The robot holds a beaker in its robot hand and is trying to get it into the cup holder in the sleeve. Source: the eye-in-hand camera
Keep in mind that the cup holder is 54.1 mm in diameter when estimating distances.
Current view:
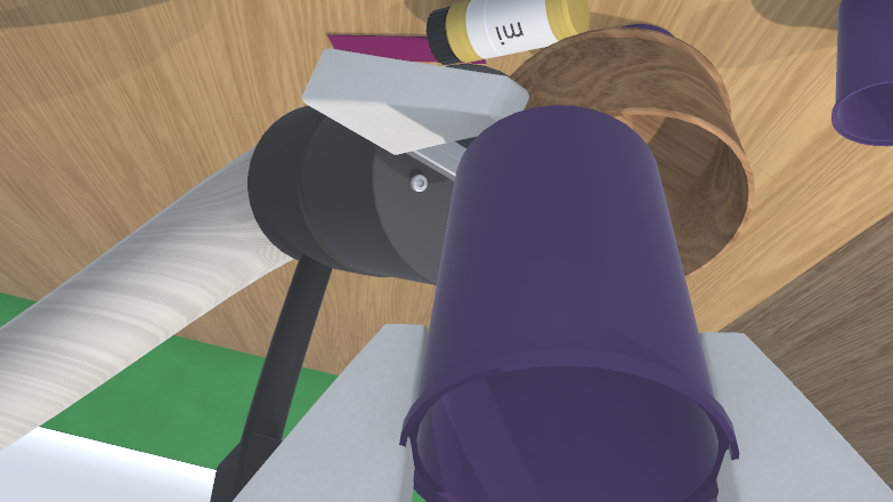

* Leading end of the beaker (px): (555, 192)
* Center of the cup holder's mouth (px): (621, 214)
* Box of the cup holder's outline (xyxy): [499, 114, 748, 294]
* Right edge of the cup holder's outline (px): (748, 194)
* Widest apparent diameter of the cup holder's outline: 251 px
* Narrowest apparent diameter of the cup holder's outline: 176 px
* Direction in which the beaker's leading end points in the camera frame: [0.08, -0.66, 0.75]
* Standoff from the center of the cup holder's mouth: 1.8 mm
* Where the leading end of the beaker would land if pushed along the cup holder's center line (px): (554, 186)
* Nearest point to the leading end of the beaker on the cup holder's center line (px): (622, 220)
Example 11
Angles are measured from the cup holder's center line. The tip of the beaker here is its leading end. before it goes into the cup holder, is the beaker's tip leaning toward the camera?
no
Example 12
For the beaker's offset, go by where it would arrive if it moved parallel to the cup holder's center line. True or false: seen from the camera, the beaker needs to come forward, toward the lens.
False
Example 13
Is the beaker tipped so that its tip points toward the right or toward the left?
Its tip points toward the right.
